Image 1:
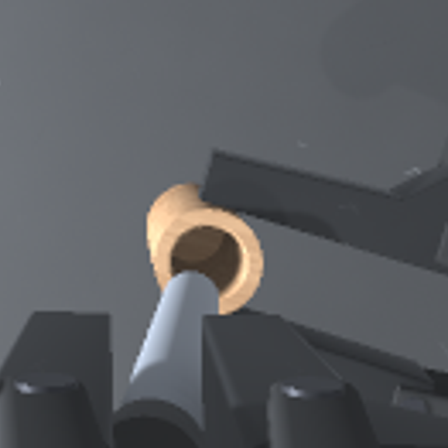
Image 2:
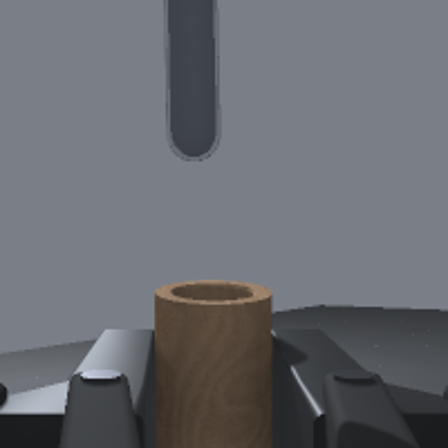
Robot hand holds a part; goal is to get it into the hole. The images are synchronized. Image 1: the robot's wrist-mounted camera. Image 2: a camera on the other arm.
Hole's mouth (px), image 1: (208, 263)
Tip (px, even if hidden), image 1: (192, 295)
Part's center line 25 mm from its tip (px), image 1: (184, 325)
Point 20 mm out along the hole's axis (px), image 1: (217, 282)
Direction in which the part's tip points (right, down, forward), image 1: [0.17, 0.00, 0.99]
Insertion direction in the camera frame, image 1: [0.06, -0.01, 1.00]
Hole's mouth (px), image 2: (213, 291)
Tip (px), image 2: (194, 161)
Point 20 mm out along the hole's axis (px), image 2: (213, 164)
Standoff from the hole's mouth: 20 mm
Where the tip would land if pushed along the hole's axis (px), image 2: (194, 287)
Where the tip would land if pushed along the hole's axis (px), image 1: (184, 274)
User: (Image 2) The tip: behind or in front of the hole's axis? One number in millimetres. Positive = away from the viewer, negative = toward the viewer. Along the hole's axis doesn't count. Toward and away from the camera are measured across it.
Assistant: 3
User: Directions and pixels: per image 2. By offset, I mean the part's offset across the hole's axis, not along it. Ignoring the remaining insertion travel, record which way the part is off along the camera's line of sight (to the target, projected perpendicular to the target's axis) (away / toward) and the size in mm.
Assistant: Away, 3 mm
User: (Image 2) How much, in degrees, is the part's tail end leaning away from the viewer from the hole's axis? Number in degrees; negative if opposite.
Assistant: 6
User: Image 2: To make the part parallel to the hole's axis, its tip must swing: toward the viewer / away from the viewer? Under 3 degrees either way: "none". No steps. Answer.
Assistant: Away
